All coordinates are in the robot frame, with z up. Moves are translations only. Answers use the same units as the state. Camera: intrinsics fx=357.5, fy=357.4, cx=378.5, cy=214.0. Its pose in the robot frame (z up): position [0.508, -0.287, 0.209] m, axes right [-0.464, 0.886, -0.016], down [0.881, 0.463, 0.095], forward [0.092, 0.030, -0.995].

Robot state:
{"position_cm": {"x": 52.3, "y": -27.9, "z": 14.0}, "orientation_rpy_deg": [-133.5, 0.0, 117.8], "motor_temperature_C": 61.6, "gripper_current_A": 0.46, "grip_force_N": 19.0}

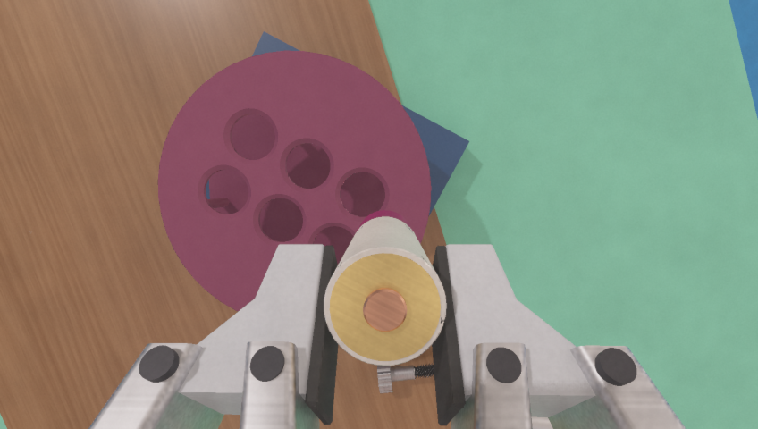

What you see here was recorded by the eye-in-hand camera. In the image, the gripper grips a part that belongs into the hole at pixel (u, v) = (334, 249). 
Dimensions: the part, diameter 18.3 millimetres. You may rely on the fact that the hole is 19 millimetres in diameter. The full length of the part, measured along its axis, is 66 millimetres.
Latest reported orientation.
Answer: [-133.5, 0.0, 117.8]
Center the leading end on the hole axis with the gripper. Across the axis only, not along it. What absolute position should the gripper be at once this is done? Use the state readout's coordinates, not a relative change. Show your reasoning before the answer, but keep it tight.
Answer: Now at {"x": 52.3, "y": -27.9, "z": 14.0}
Move by {"x": 1.9, "y": -1.4, "z": 0.0}
x: 52.3 + 1.9 = 54.2
y: -27.9 - 1.4 = -29.3
z: 14.0 + 0.0 = 14.0
=> {"x": 54.2, "y": -29.3, "z": 14.0}
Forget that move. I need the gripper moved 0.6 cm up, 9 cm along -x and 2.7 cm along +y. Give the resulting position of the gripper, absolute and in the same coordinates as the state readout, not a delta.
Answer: {"x": 43.3, "y": -25.2, "z": 14.6}
